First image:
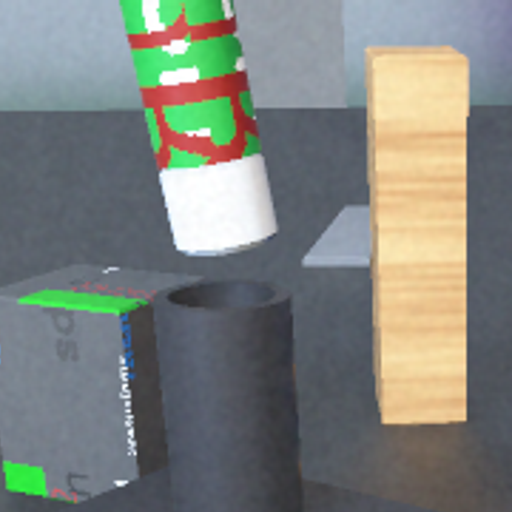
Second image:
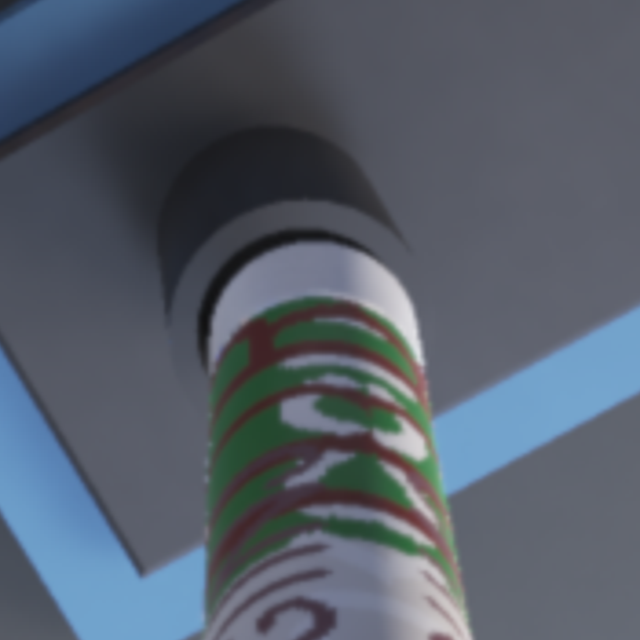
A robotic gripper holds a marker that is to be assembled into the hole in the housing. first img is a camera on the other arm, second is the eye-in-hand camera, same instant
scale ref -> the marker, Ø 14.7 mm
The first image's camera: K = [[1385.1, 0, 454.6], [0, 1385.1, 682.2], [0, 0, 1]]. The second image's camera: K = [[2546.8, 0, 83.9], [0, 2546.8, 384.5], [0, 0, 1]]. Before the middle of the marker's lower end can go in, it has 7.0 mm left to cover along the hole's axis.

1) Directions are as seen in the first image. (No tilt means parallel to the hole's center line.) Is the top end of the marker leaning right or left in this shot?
Left.

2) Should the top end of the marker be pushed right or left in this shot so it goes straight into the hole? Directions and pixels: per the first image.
Right.

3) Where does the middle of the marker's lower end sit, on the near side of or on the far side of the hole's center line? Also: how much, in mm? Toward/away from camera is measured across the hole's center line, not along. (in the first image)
0.3 mm to the far side

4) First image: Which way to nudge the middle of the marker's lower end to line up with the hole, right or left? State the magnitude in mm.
1.5 mm left

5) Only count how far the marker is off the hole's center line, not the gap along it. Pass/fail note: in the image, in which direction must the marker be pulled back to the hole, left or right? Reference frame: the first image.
Left
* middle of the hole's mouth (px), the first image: [221, 295]
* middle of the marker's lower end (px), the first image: [228, 245]
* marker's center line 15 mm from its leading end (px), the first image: [204, 135]
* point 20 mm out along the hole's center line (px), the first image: [210, 149]
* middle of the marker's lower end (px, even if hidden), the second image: [312, 333]
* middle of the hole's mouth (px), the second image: [302, 331]
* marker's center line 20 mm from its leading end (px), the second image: [320, 445]
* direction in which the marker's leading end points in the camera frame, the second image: [0.06, -0.38, 0.92]
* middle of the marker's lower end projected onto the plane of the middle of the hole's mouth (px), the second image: [304, 311]
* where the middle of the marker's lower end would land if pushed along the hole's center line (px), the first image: [232, 294]

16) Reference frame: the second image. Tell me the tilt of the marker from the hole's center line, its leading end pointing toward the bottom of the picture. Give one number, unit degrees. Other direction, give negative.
-7
